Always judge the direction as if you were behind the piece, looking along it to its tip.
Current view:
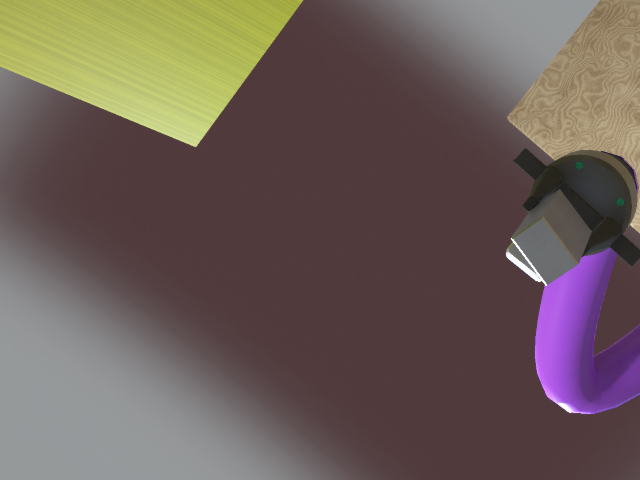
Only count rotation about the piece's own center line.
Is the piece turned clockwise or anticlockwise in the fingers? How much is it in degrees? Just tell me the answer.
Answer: 12° anticlockwise

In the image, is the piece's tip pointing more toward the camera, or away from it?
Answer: Toward
